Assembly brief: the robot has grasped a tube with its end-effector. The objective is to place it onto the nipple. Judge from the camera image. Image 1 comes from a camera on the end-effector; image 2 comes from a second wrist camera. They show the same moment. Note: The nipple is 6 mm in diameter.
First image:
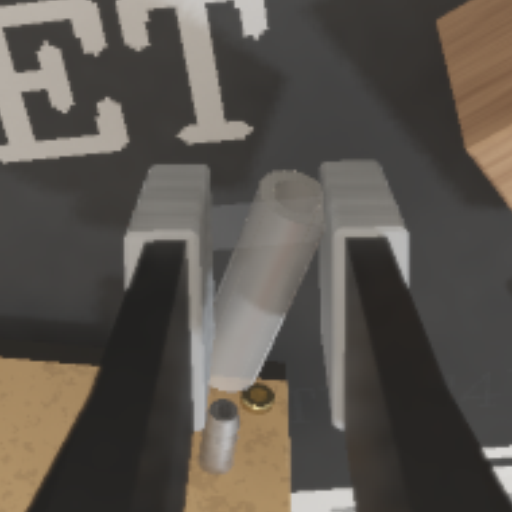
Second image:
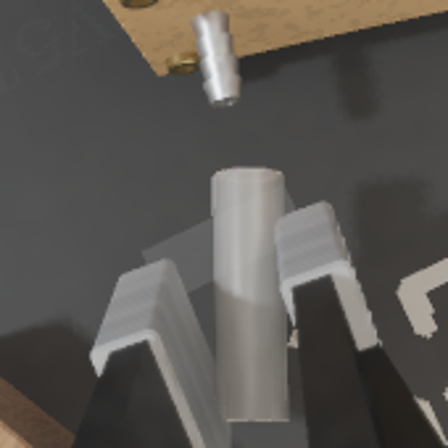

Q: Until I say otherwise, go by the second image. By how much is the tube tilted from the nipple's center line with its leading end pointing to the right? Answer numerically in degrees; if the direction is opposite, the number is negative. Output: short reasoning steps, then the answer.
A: Leading end at [248, 175]
30 mm back along its center line: [251, 385]
If it were straight, that would be at [288, 381]
The difference has a component of 37.2 px to the left
At about 7.21 px/mm, that's 37.2 / 7.21 = 5.2 mm
Its tail end leans asin(5.2 / 30) = 10° that way, so its leading end points to the right
Final answer: 10

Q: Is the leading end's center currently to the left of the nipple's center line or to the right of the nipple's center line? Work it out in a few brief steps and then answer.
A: Leading end at [248, 175], nipple at [226, 102]
Gap along the axis ≈ 11.8 mm
Pushed straight on, it lands at [232, 98]
Its miss has a component of 7.1 px to the right
Scale that way ≈ 6.86 px/mm
Offset = 7.1 / 6.86 = 1.0 mm
Final answer: Right

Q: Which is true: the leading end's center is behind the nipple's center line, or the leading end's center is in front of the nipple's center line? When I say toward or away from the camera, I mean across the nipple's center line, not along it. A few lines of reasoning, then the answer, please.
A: The second image: leading end at [248, 175], nipple at [226, 102]
The first image: leading end at [224, 366], nipple at [223, 410]
Let g be the gap along the axis, d the offset away from the second image's camera, and s the offset to the right in the second image
s ≈ 1.0 mm
In the second image it looks 10.8 mm out along the axis: 0.95 g + 0.32 d = 10.8
In the first image it looks 6.5 mm out along the axis: 0.63 g + 0.78 d = 6.5
Solving: g = 11.8 mm, d = -1.2 mm
Final answer: In front
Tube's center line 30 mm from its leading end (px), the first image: [285, 223]
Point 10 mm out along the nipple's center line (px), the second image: [239, 166]
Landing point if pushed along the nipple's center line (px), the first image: [216, 414]

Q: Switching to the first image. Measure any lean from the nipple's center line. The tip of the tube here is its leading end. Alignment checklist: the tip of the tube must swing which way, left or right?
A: right

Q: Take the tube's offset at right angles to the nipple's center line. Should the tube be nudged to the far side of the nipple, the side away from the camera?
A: Yes

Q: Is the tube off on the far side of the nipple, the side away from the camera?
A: No
